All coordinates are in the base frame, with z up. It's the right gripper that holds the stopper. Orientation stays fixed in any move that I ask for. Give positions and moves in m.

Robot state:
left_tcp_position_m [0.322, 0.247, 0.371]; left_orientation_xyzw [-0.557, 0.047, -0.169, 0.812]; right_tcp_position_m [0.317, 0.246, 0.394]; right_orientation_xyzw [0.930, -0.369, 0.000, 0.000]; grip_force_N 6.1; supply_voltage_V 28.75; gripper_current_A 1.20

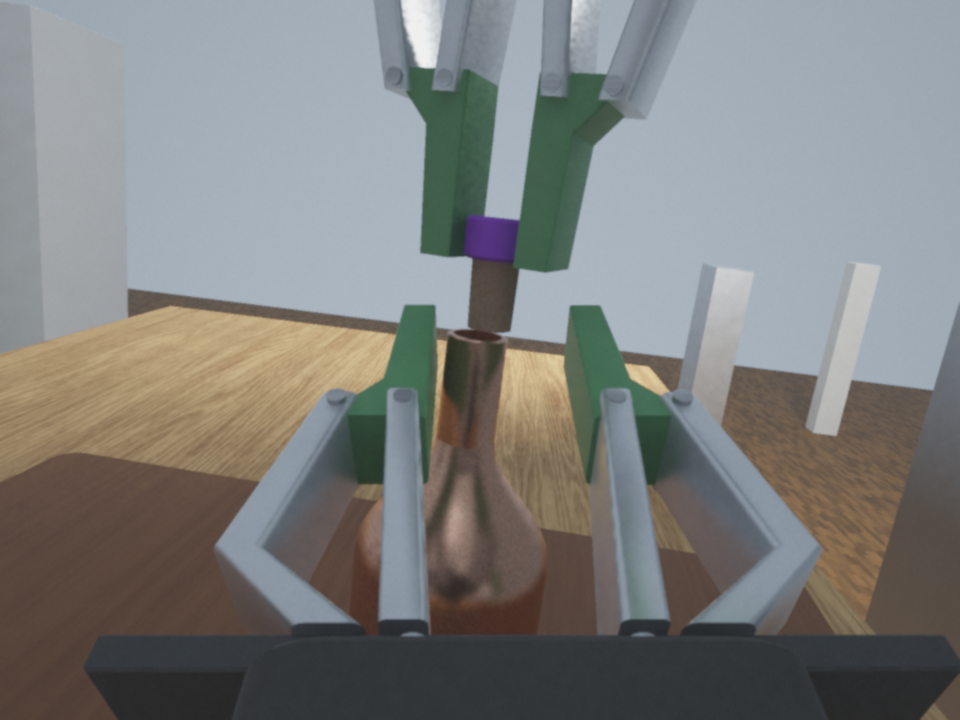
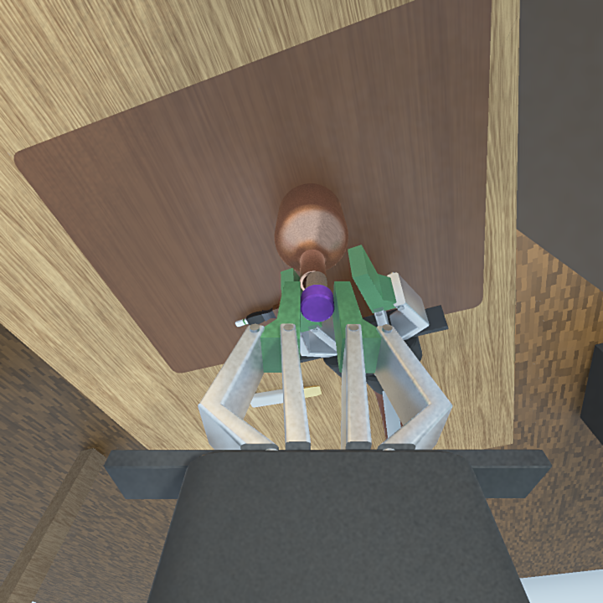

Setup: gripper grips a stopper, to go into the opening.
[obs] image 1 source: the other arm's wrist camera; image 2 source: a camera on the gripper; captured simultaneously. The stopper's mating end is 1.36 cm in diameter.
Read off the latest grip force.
6.1 N
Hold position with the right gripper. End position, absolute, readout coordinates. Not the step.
[0.317, 0.246, 0.394]
